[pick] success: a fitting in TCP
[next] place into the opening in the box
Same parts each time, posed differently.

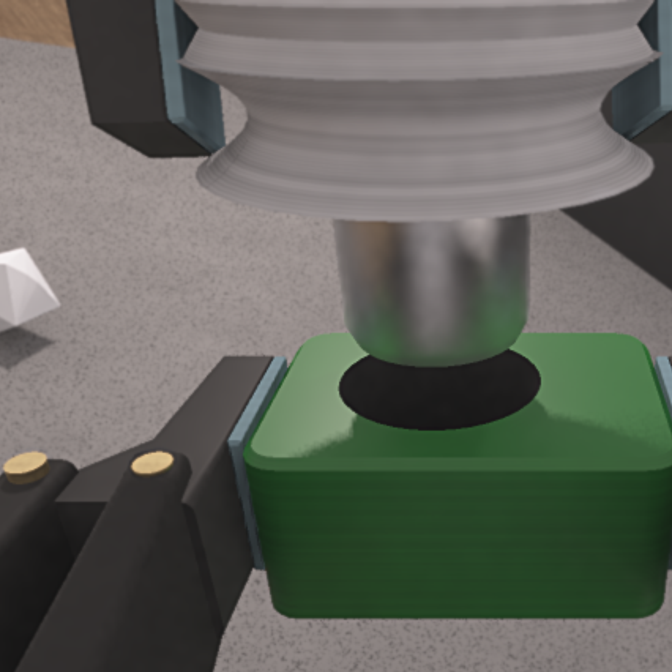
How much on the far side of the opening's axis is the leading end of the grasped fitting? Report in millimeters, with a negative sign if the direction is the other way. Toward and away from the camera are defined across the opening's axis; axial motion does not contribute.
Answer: 0.0
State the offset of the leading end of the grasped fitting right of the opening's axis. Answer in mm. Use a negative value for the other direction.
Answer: 0.0
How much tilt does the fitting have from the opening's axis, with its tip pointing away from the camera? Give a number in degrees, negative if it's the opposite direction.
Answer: 0
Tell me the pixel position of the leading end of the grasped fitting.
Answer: [438, 331]
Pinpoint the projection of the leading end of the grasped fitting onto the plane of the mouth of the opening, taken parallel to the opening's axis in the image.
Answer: [440, 379]
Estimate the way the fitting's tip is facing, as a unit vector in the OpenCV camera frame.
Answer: [0.00, 0.87, 0.50]

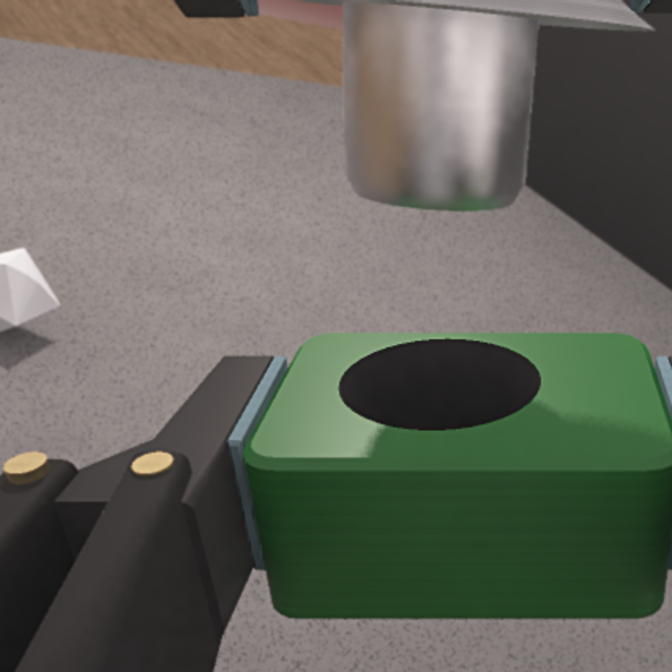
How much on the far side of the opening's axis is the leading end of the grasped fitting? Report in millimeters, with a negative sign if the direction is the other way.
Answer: 12.9
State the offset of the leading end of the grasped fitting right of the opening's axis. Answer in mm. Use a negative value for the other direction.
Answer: 0.5
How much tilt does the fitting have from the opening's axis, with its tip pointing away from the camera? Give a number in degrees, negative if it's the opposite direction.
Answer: -4
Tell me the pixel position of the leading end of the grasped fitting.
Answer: [434, 195]
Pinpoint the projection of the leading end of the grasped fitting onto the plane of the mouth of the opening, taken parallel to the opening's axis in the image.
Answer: [442, 344]
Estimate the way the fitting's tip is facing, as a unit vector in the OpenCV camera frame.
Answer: [-0.08, 0.90, 0.42]

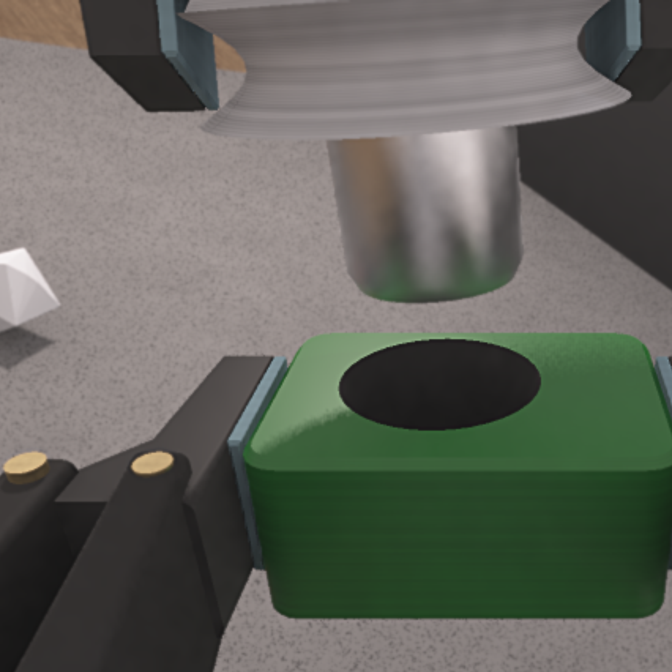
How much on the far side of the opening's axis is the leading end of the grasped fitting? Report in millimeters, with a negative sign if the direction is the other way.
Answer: 8.7
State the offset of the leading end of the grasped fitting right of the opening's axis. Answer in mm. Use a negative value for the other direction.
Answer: 0.3
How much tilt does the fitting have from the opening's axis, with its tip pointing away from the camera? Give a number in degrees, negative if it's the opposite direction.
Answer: -3
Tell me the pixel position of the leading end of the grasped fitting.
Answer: [437, 277]
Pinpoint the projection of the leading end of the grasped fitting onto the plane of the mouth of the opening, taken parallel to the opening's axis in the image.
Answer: [441, 355]
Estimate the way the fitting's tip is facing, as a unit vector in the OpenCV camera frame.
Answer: [0.06, 0.89, 0.46]

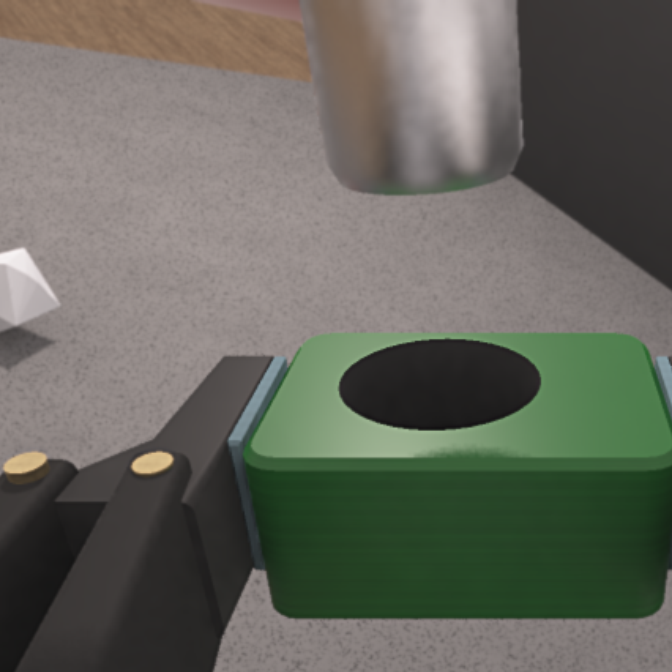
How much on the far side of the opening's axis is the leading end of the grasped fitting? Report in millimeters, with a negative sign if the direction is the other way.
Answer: 4.2
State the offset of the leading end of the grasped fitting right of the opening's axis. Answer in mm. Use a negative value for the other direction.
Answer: -0.5
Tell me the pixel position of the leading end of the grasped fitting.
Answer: [426, 172]
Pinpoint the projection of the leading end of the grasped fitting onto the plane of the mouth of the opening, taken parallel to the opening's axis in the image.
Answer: [437, 367]
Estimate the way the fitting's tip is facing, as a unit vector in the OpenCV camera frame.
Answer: [0.05, 0.86, 0.50]

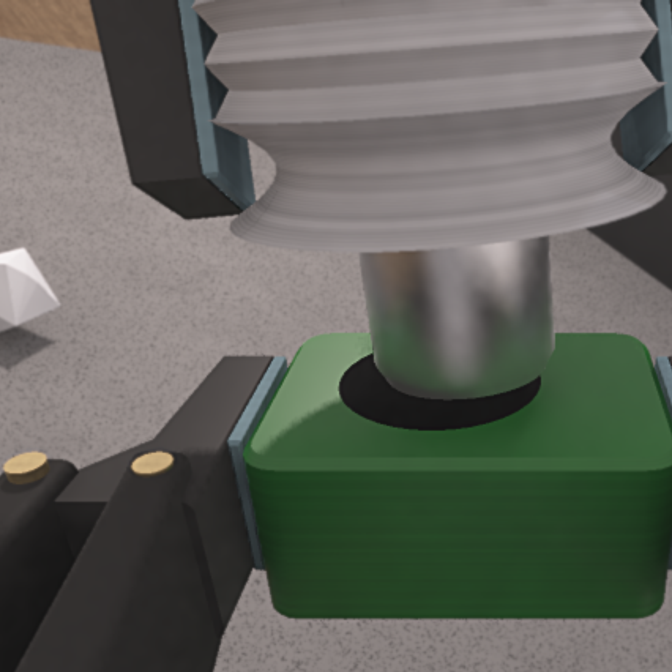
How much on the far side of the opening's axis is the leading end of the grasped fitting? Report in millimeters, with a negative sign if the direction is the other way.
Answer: -0.5
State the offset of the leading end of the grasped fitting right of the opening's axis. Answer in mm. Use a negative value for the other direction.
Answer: 3.9
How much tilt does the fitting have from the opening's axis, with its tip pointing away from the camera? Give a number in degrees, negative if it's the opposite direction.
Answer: -5
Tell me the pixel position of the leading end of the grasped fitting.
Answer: [466, 367]
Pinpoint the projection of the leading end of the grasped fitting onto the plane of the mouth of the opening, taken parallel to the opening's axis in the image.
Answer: [467, 380]
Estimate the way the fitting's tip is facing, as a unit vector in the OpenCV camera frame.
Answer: [0.07, 0.90, 0.43]

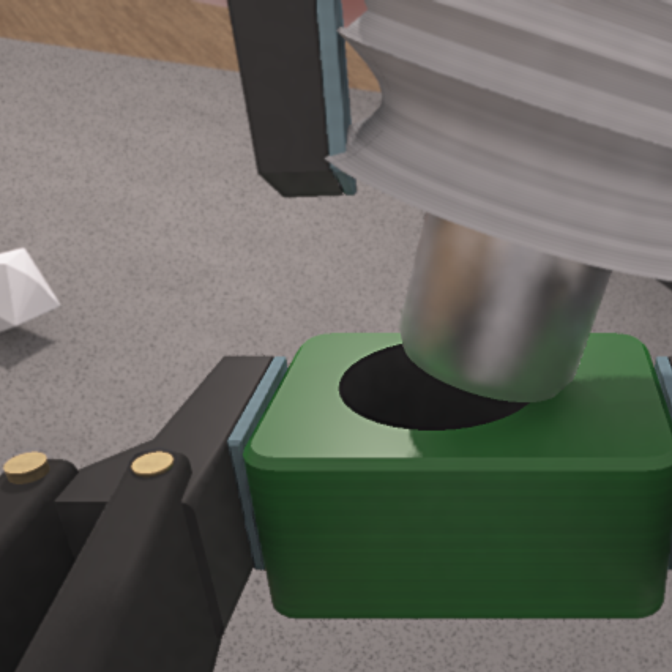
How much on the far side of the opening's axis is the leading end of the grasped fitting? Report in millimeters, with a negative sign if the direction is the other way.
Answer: -2.3
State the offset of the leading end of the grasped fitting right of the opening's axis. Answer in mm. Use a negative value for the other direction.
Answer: 6.4
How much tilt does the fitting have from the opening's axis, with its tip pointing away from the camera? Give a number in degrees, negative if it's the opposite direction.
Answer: -3
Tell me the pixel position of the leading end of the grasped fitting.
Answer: [483, 363]
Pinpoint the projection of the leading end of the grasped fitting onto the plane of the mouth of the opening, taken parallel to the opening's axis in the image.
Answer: [483, 385]
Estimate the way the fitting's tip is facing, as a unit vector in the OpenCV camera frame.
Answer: [-0.28, 0.87, 0.41]

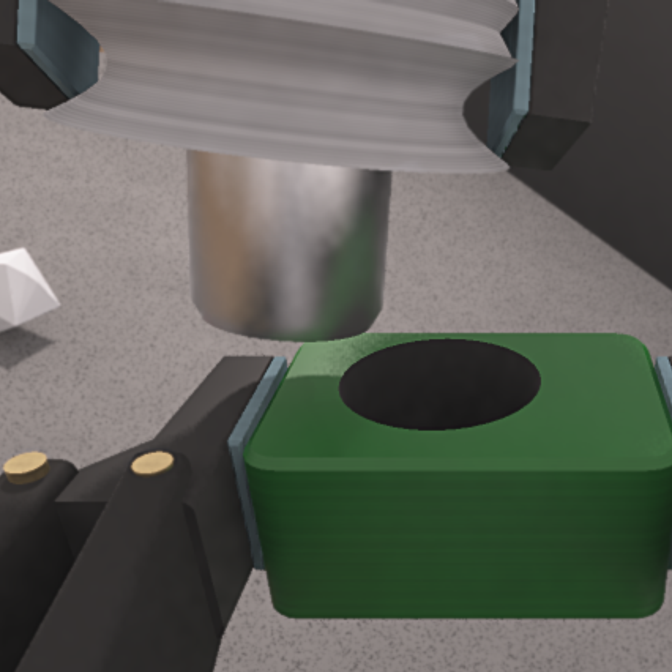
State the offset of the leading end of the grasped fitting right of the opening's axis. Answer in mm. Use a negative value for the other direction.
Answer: -21.0
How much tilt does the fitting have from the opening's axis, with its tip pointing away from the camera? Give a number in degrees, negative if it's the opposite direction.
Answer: -6
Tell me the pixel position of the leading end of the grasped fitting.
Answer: [288, 316]
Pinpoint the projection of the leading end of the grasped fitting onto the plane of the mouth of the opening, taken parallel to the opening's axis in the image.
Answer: [298, 380]
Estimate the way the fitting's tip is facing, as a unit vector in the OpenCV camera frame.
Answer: [-0.13, 0.92, 0.37]

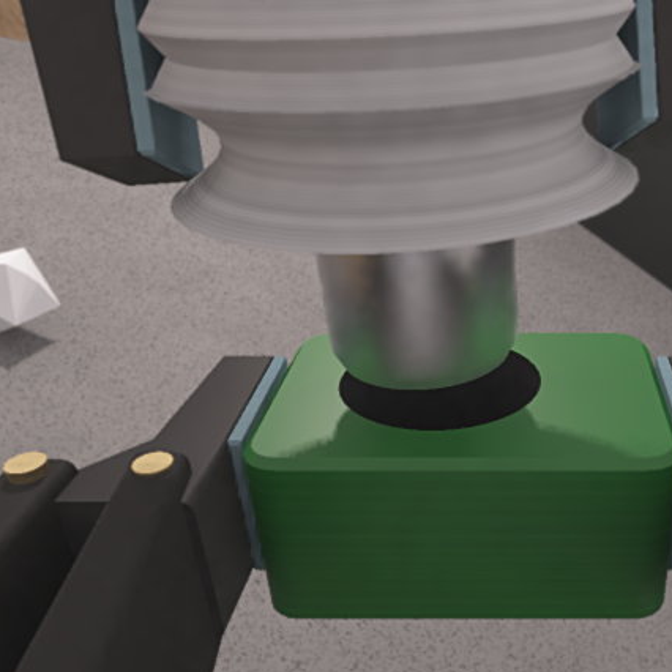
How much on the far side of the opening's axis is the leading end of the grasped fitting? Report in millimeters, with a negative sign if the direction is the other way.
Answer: -2.9
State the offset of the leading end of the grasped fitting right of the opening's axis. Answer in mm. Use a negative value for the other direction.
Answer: -1.8
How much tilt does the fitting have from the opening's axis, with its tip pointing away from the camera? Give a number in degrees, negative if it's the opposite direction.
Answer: 1
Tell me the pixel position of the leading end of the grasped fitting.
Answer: [426, 350]
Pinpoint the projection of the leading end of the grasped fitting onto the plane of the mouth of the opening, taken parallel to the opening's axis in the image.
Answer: [428, 389]
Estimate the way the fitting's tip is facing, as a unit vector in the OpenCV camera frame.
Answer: [0.03, 0.86, 0.52]
